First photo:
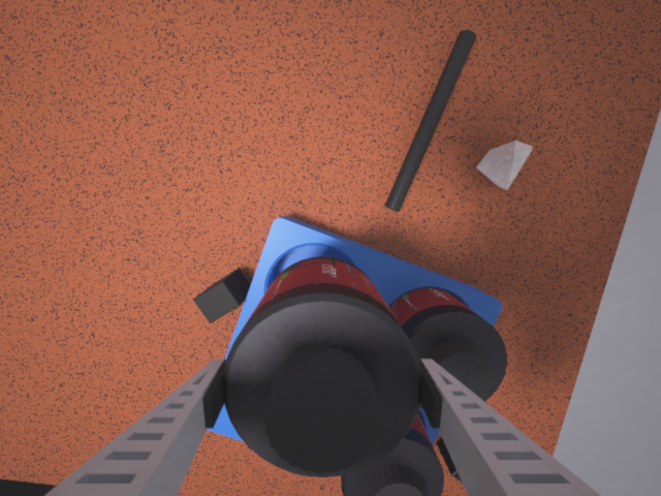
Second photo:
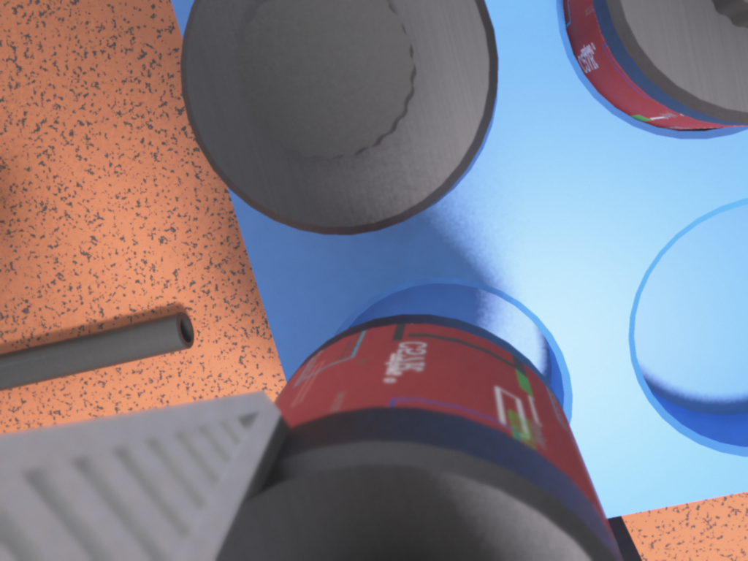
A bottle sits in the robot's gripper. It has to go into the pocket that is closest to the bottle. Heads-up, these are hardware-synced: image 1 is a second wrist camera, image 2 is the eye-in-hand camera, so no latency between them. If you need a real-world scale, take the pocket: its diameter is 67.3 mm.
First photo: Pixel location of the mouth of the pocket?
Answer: [314, 292]
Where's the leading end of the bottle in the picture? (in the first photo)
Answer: [322, 313]
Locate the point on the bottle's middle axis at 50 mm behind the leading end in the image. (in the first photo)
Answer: [322, 364]
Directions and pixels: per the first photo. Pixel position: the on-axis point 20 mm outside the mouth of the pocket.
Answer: [313, 302]
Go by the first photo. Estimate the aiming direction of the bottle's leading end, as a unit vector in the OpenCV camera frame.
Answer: [0.00, -0.14, 0.99]
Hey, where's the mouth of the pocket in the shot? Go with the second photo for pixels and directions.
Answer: [442, 402]
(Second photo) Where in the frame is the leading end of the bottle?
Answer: [418, 457]
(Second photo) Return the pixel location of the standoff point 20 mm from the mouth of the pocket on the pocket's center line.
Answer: [442, 431]
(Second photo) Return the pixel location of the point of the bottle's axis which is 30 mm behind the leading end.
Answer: [409, 532]
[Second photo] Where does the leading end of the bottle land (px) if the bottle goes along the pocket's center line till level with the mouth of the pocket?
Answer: [424, 389]
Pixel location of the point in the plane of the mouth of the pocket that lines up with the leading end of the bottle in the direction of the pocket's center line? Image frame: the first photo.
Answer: [322, 289]
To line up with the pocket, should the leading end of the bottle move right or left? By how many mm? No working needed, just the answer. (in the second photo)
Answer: right, 5.3 mm
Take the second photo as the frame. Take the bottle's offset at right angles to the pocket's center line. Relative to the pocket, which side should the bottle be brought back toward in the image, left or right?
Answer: Right
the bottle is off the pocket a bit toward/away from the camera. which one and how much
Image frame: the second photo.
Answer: toward, 3.5 mm
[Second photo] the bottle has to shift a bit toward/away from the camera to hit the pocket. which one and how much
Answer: away, 3.5 mm
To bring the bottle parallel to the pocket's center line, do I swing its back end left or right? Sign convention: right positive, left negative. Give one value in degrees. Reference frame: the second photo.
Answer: 1
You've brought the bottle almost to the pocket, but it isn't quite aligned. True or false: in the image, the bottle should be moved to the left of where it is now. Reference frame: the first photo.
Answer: True
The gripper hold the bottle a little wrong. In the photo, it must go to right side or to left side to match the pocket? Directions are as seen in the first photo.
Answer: Left side
